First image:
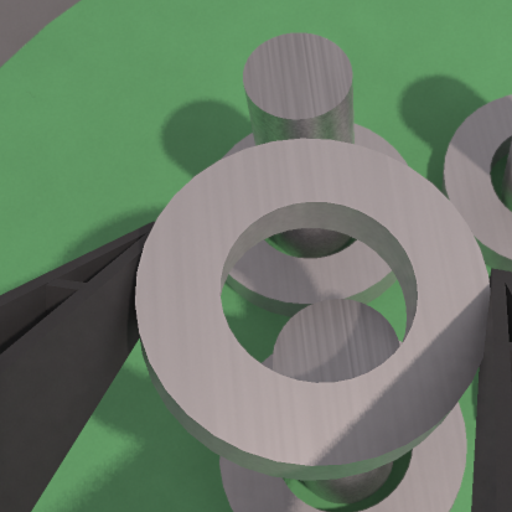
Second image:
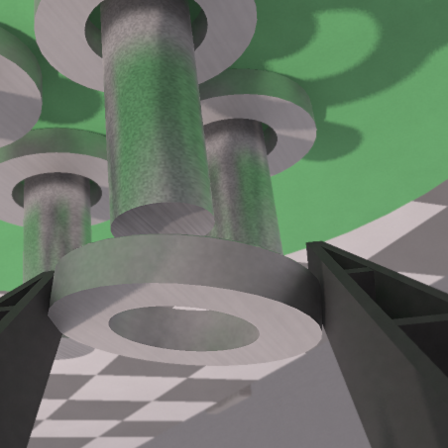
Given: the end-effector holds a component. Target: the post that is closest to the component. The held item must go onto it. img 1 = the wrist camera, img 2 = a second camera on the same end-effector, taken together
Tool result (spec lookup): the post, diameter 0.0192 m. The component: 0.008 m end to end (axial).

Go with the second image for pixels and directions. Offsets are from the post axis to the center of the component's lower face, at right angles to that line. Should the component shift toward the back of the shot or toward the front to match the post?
Toward the front

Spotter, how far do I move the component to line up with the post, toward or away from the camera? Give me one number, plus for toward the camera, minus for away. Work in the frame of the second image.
+2.0 mm

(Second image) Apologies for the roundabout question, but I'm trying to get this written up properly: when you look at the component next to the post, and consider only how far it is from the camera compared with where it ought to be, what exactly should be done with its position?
Move it closer to the camera

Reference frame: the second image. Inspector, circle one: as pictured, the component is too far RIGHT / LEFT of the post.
Right

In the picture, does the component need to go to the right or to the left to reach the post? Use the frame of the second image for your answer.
It needs to go to the left.

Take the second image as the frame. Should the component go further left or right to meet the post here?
left

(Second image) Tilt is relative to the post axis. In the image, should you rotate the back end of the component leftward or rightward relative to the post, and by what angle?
Rightward, 9°
